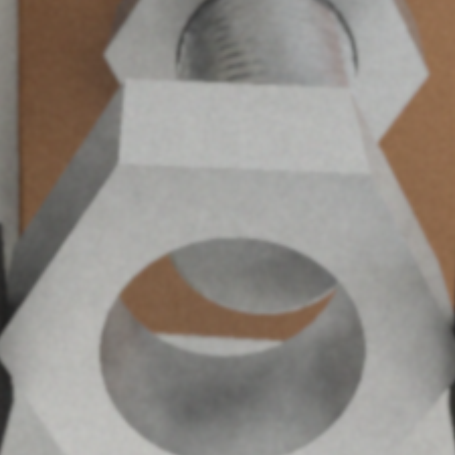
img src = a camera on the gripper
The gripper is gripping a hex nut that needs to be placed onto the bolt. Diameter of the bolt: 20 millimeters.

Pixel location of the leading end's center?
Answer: (227, 253)
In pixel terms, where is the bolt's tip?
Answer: (264, 225)
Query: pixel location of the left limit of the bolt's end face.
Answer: (165, 222)
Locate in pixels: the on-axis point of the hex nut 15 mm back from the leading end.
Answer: (232, 342)
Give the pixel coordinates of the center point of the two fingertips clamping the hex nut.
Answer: (230, 315)
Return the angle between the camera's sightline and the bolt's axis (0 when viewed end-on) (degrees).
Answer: 27 degrees
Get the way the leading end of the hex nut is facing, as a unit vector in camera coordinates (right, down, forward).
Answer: [-0.03, -0.44, 0.90]
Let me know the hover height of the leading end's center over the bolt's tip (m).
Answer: 0.0071 m
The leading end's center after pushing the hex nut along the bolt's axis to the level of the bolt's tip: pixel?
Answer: (229, 217)
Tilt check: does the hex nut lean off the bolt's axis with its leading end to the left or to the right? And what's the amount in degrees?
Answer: Left, 3 degrees
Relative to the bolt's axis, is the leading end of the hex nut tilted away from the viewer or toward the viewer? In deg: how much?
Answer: 0 degrees
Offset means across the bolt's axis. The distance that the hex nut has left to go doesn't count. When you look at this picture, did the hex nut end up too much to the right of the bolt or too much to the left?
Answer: left
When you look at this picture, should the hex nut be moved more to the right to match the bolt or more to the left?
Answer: right
